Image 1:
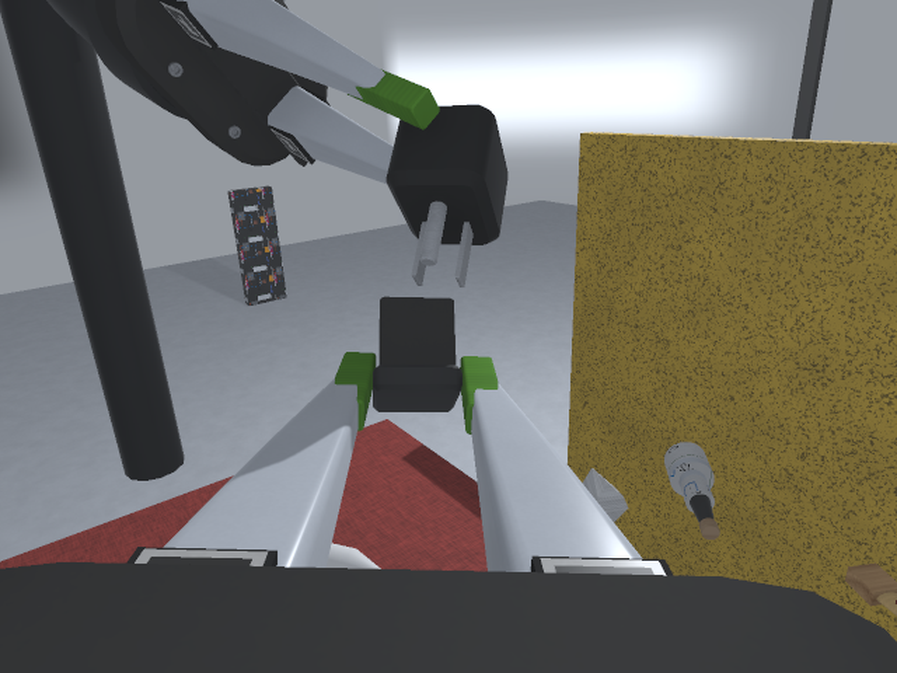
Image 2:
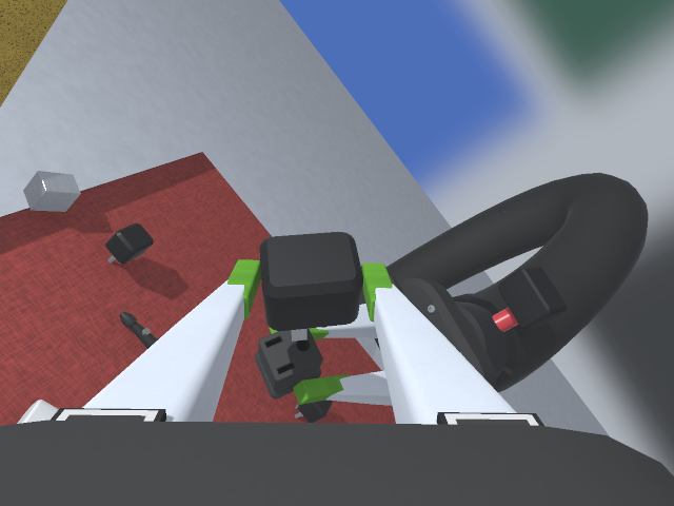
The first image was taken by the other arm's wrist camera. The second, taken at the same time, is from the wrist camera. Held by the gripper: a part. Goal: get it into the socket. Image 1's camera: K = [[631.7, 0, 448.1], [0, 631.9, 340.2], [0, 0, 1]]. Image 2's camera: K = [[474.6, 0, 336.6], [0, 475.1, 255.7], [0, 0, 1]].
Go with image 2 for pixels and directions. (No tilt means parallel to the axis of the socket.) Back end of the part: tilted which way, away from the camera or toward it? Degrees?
Away from the camera, 8.5°
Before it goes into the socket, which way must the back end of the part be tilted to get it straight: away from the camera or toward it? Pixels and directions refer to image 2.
The back end must be tilted 8.5° toward the camera.
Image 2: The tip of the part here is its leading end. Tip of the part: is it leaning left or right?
Right.
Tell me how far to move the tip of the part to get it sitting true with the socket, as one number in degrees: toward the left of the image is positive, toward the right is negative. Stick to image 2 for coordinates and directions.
6.4°
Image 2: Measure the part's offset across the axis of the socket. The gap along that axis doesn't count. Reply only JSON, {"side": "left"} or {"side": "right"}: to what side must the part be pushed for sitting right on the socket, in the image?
{"side": "left"}
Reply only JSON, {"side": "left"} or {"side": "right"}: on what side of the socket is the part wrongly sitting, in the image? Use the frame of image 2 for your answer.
{"side": "right"}
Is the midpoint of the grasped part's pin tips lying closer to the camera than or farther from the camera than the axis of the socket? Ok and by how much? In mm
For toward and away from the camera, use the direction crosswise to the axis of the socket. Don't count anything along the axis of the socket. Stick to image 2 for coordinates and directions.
9.8 mm farther
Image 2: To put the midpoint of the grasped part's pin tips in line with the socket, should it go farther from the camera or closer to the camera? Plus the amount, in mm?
9.8 mm closer
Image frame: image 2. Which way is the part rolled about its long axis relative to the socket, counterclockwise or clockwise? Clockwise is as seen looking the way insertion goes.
Clockwise
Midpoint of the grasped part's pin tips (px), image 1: (433, 273)
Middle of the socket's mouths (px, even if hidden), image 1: (415, 313)
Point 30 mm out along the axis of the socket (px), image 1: (414, 222)
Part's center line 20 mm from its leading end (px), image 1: (444, 212)
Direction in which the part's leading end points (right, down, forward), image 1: [-0.16, 0.92, -0.37]
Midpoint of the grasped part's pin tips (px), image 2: (309, 325)
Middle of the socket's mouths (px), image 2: (290, 349)
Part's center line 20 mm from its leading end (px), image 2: (310, 298)
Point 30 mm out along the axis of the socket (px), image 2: (295, 323)
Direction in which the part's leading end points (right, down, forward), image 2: [-0.05, 0.63, 0.77]
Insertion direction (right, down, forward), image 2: [-0.14, 0.50, 0.86]
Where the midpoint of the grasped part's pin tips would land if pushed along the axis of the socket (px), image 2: (308, 331)
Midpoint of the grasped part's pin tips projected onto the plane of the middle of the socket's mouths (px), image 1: (433, 298)
